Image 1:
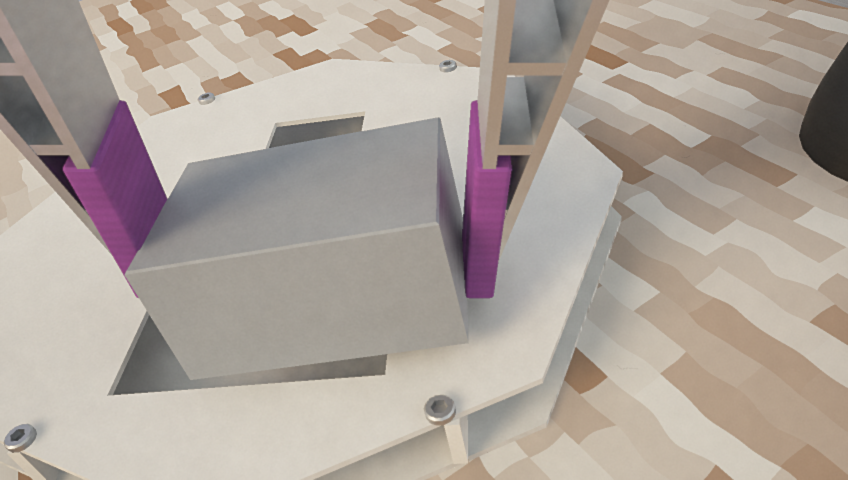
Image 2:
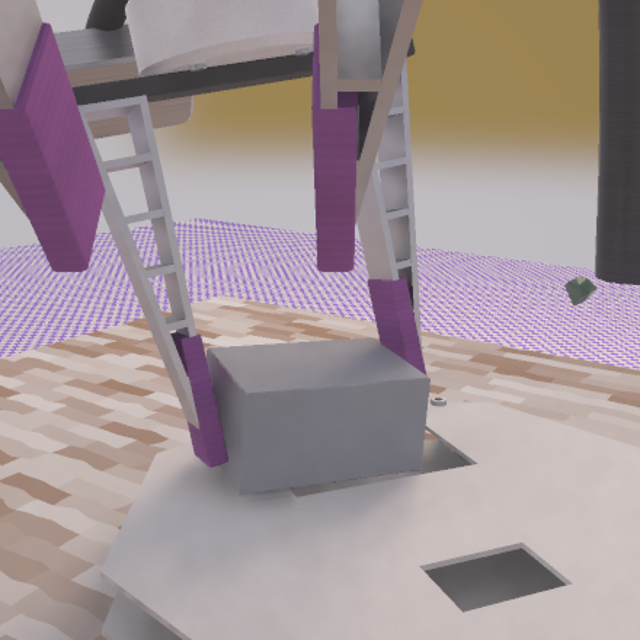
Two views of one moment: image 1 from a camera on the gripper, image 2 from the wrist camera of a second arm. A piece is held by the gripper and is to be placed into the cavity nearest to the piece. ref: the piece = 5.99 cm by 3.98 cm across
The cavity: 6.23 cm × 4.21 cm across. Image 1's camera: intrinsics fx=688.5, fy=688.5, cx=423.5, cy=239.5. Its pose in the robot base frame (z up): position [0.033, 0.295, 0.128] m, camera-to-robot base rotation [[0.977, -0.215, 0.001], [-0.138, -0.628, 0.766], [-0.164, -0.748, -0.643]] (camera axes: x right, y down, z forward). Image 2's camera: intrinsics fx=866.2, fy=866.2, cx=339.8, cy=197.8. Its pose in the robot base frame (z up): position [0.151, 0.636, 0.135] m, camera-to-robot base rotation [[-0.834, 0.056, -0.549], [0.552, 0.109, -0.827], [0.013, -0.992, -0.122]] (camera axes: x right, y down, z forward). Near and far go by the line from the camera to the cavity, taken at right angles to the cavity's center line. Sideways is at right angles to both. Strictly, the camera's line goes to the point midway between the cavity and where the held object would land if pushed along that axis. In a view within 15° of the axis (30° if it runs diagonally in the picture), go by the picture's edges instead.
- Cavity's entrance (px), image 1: [263, 312]
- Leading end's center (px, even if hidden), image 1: [337, 298]
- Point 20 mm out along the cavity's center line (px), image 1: [234, 250]
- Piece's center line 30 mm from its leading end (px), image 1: [295, 191]
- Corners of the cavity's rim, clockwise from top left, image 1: [168, 264], [398, 241], [385, 374], [106, 395]
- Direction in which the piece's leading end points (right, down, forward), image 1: [0.21, 0.78, 0.59]
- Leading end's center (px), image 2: [309, 453]
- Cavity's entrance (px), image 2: [362, 453]
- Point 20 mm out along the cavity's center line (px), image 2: [363, 394]
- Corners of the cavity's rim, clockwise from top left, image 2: [252, 443], [416, 418], [478, 463], [296, 497]
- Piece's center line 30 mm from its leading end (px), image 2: [316, 364]
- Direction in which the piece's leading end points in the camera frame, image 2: [-0.08, 0.98, 0.15]
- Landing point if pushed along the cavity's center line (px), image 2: [309, 462]
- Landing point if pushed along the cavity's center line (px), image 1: [340, 306]

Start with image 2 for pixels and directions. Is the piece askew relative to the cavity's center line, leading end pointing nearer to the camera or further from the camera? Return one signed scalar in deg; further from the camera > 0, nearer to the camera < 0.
2

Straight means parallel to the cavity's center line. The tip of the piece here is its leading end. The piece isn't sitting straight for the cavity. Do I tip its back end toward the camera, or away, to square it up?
Away

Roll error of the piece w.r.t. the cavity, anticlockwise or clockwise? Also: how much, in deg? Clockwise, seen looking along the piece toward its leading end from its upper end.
Anticlockwise, 1°

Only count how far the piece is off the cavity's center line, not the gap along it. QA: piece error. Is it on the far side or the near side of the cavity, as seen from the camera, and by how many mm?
Near side, 7.3 mm

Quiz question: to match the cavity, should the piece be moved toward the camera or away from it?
Away from it

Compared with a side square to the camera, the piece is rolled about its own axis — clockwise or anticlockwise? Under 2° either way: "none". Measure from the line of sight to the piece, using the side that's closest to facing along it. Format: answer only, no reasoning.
Anticlockwise

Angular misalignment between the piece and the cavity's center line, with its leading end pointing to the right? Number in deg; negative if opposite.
-4

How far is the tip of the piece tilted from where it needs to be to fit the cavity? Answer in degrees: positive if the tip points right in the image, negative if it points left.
-4°

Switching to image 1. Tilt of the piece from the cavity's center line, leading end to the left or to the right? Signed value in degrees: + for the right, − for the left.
1

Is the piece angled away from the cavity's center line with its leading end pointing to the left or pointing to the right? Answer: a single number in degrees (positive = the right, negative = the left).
1
